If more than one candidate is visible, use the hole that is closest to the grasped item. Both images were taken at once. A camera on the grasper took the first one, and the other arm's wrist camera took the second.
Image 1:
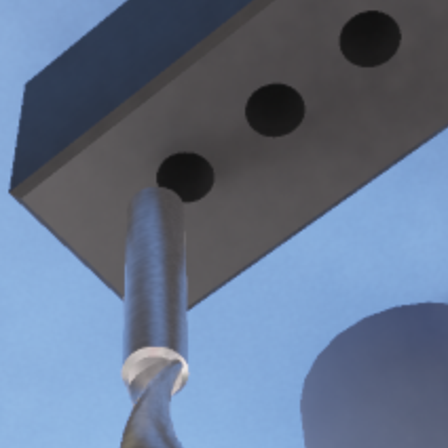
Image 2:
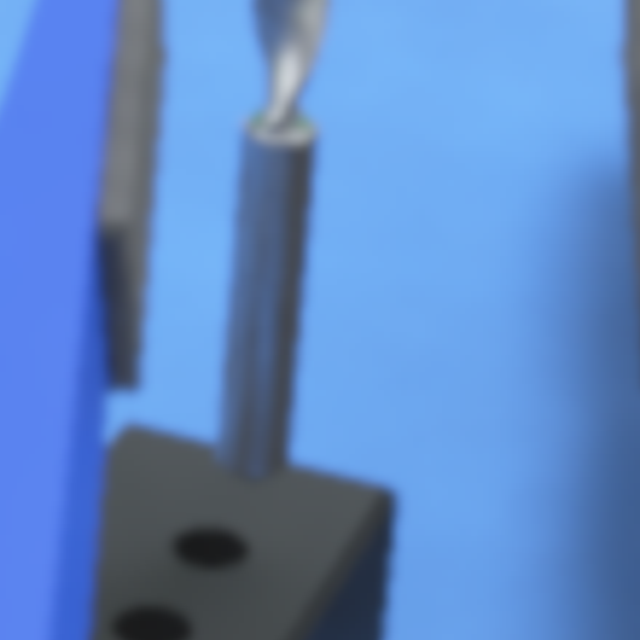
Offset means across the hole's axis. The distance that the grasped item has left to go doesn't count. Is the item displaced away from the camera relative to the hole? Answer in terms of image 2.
Yes
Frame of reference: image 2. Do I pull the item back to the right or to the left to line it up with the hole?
left
